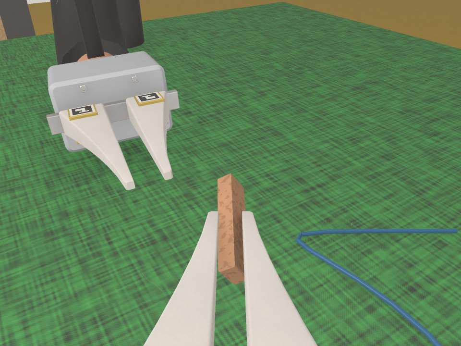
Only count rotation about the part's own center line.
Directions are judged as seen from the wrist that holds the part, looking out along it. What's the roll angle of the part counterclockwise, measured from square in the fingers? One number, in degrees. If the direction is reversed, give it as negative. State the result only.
31

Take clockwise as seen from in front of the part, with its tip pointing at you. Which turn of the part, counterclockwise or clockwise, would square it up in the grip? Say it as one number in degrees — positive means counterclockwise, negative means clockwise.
31

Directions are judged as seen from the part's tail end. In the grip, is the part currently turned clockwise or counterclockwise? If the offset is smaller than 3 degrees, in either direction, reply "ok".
counterclockwise

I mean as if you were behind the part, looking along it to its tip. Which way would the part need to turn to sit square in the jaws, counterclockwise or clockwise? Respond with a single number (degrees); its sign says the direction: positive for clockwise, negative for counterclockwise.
31
